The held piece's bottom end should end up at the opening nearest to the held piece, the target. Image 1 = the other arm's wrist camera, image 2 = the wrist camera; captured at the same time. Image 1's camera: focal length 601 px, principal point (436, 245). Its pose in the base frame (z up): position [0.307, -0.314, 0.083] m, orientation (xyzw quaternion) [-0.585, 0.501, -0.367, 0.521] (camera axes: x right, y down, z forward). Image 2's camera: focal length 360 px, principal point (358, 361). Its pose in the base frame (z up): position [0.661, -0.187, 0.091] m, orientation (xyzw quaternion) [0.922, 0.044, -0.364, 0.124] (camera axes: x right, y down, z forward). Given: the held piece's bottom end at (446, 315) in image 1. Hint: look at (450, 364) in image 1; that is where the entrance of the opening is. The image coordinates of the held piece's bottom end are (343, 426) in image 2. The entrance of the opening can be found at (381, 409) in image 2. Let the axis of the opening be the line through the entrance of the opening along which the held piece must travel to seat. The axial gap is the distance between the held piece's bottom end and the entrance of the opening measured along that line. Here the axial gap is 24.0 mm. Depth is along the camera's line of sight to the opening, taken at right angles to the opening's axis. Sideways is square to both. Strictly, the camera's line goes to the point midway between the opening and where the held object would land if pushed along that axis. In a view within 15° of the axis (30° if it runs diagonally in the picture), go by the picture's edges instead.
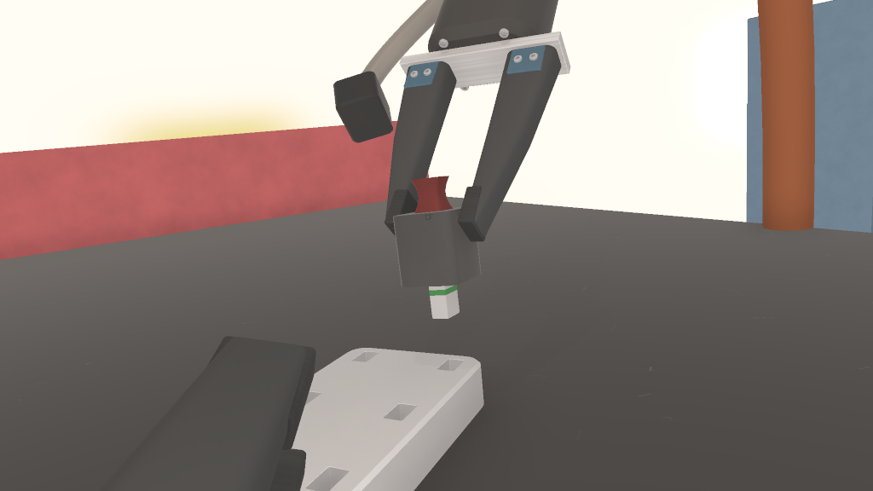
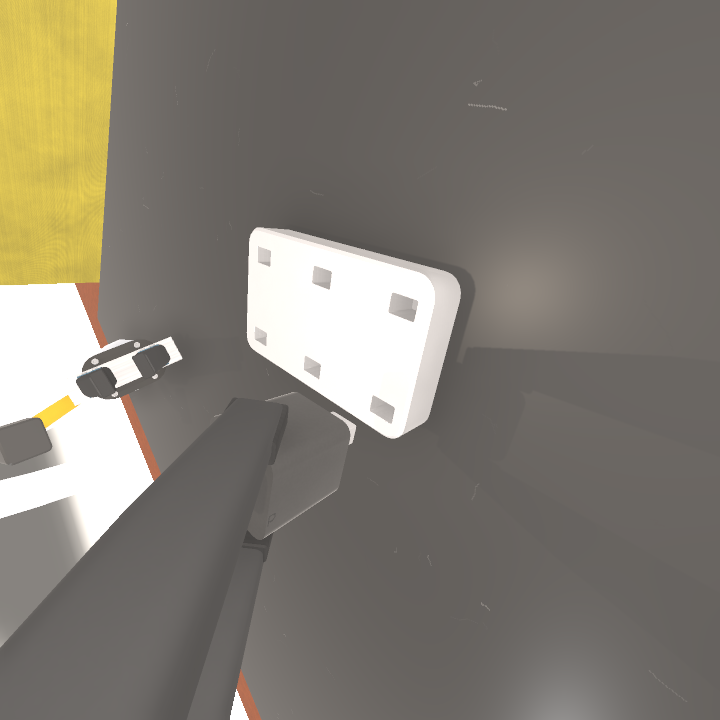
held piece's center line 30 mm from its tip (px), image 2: (284, 454)
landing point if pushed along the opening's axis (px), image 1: (450, 364)
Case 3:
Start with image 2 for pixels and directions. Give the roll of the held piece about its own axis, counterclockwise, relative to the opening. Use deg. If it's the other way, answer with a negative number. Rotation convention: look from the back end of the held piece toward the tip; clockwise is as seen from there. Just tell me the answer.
-1
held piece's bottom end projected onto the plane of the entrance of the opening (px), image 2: (381, 409)
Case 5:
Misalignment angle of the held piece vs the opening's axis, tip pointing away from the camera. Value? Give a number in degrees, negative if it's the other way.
6
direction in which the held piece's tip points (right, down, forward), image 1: [0.12, 0.99, 0.09]
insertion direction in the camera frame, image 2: [0.68, -0.20, 0.70]
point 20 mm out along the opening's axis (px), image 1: (447, 323)
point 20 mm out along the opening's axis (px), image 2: (350, 423)
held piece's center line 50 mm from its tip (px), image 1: (433, 207)
